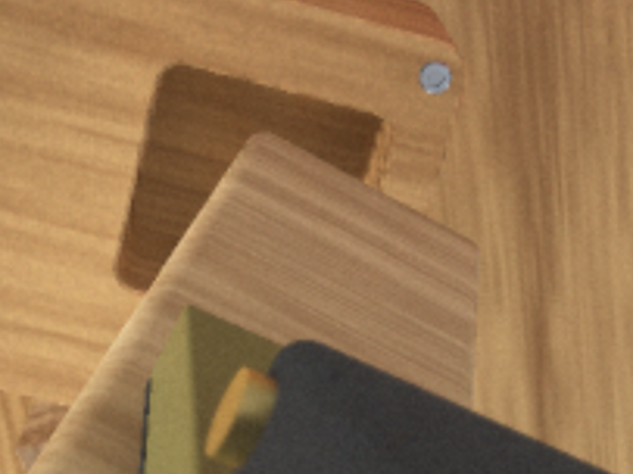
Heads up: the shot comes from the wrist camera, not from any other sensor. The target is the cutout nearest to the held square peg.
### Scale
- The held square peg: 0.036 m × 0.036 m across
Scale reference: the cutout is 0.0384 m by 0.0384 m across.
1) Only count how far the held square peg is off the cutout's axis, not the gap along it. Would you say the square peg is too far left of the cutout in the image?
No
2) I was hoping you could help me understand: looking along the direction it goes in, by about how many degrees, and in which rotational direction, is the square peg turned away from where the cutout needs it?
12° clockwise
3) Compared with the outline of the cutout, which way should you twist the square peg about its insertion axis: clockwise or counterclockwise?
Twist it counterclockwise.
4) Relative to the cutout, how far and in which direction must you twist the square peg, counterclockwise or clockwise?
Twist it 12° counterclockwise.
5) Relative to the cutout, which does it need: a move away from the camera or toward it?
toward
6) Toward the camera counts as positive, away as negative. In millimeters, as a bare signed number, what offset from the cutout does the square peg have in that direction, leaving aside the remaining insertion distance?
-3
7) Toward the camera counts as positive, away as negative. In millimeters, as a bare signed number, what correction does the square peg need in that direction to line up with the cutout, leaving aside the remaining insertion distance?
3
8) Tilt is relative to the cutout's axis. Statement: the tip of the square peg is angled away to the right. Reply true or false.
true
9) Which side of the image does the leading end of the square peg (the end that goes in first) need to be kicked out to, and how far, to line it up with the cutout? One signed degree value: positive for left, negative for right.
8°
